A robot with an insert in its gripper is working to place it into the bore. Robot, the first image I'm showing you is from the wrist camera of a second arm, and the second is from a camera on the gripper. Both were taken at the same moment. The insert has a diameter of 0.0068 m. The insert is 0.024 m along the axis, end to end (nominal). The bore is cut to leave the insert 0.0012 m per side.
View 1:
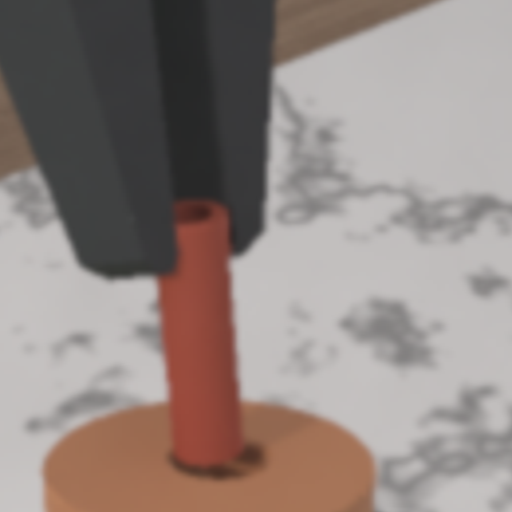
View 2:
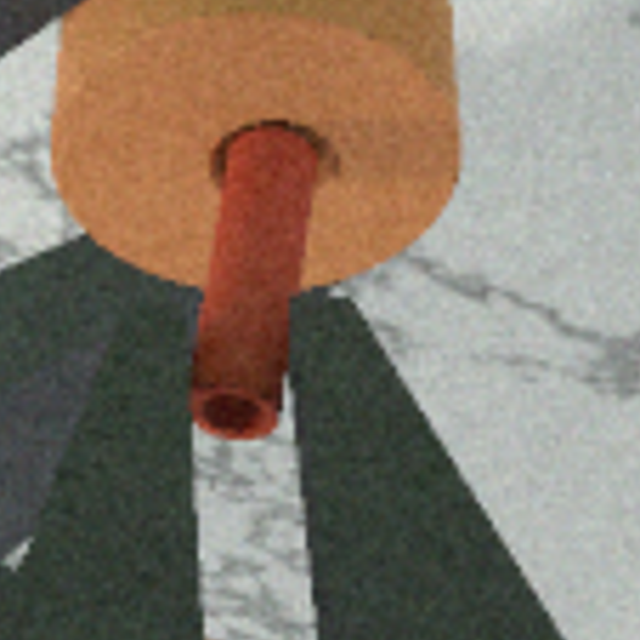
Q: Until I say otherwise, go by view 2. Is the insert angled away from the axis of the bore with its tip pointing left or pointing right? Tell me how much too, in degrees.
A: right, 7°
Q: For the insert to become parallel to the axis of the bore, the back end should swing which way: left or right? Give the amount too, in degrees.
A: right, 7°
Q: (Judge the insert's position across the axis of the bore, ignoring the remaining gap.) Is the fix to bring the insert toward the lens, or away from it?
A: Away from the lens, 1.4 mm.
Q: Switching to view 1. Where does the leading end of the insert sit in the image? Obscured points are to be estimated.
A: (208, 447)
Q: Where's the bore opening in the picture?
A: (220, 457)
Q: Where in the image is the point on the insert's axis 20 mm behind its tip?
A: (191, 253)
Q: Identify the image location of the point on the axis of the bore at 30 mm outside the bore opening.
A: (220, 141)
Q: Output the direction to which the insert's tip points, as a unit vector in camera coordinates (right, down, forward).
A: [0.10, 0.84, 0.53]
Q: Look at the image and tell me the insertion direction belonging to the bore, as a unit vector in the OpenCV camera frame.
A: [0.03, 0.89, 0.45]
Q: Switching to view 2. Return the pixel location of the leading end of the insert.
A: (273, 158)
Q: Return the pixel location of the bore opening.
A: (273, 165)
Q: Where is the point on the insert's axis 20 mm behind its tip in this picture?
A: (238, 371)
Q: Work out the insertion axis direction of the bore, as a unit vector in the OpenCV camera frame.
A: [0.05, -0.77, 0.63]
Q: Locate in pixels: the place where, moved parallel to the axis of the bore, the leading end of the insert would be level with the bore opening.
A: (273, 153)
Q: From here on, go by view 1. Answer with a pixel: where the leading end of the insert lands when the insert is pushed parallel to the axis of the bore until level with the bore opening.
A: (208, 453)
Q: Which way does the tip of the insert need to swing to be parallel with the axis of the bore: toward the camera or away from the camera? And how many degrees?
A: toward, 6°
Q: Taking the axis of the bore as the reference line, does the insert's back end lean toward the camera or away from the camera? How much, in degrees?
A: toward, 6°
